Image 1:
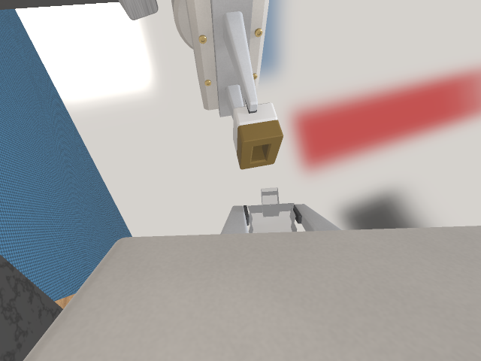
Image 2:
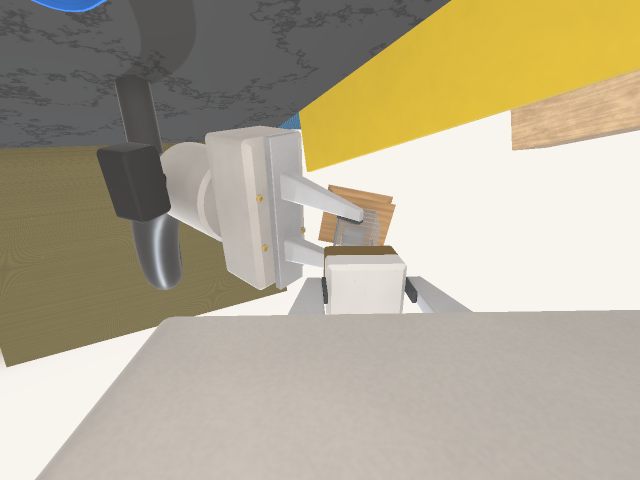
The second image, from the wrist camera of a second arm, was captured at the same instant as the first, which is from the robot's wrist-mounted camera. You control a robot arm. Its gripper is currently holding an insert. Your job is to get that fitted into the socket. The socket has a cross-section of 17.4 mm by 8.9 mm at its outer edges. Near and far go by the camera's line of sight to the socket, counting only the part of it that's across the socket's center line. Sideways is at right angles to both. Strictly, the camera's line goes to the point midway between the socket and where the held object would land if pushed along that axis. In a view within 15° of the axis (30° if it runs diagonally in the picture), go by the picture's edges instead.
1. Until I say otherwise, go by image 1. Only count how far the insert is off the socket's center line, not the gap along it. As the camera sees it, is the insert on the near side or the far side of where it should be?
the far side

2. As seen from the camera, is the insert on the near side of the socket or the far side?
far

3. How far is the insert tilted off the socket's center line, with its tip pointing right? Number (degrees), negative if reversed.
11.0

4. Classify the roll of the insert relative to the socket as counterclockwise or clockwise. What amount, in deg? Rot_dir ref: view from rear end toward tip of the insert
9.7° counterclockwise

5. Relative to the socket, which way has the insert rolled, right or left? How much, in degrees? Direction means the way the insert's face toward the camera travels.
9.7° left

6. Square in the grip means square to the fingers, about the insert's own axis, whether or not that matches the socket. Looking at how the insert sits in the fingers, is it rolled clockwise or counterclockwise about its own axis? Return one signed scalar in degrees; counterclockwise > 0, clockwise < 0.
9.7

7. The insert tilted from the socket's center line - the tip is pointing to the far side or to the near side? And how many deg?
4.8° to the near side

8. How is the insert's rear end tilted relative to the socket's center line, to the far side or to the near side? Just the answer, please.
Far side

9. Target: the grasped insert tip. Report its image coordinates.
(269, 191)

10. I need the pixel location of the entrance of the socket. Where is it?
(260, 154)

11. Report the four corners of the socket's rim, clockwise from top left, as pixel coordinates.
(253, 147), (269, 144), (265, 160), (251, 163)

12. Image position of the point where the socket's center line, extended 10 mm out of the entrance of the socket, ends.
(264, 169)

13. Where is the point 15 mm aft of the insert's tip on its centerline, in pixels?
(271, 219)

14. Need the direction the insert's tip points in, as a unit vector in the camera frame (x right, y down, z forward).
[-0.03, -0.96, 0.27]

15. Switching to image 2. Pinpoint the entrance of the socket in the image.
(357, 268)

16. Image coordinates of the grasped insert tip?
(355, 252)

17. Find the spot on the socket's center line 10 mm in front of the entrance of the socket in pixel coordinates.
(354, 261)

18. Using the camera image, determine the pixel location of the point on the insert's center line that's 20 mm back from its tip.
(355, 235)

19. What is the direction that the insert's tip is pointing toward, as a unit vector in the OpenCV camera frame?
[-0.10, 0.48, -0.87]

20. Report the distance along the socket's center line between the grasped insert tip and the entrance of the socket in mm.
22.6 mm

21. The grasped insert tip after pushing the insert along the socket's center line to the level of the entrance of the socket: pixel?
(362, 268)

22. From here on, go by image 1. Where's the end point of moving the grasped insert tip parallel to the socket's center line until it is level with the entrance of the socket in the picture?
(259, 156)
